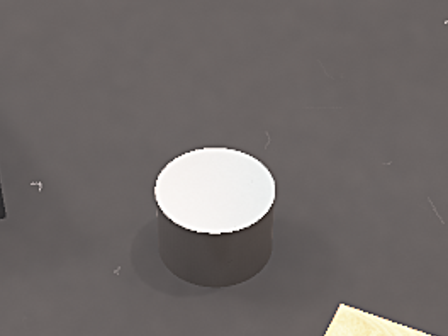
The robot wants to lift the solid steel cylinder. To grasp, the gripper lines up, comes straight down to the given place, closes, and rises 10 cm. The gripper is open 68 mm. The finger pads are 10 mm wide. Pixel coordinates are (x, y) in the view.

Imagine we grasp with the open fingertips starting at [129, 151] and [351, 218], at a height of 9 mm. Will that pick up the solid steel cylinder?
No
